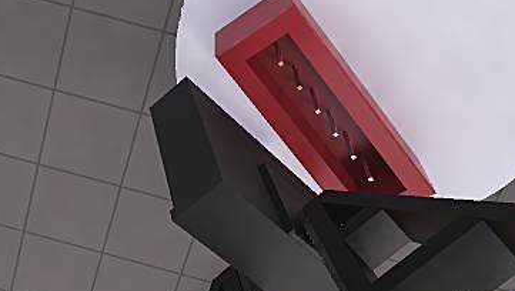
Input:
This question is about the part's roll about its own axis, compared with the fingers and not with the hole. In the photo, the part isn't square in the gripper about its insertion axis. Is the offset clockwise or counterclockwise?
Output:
Counterclockwise
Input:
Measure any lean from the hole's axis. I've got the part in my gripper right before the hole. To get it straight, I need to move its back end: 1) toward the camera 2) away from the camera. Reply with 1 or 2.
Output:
1
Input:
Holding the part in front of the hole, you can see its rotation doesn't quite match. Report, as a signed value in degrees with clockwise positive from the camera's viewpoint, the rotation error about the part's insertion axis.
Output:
-4.5 degrees
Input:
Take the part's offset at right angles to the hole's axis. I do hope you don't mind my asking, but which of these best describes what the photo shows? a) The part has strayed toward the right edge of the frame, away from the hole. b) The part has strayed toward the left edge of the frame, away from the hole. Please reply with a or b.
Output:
b
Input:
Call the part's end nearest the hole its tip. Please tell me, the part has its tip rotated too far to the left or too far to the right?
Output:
Too far to the left.
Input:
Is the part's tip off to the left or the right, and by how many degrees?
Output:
The left, 11.0°
